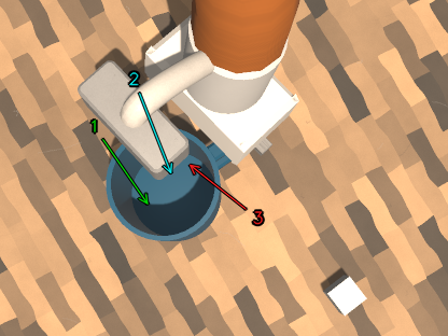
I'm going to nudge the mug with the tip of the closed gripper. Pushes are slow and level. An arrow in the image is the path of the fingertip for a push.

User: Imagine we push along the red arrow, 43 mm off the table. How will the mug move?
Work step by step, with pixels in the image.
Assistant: The push goes from (245, 209) to (190, 165).
In the image, it goes mostly left.
The center of mass is at (176, 186).
The push's line passes above the center of mass.
Pushing left, above the center of mass, turns it counterclockwise.
Answer: It slides, and turns counterclockwise by about 40° (seen from above).
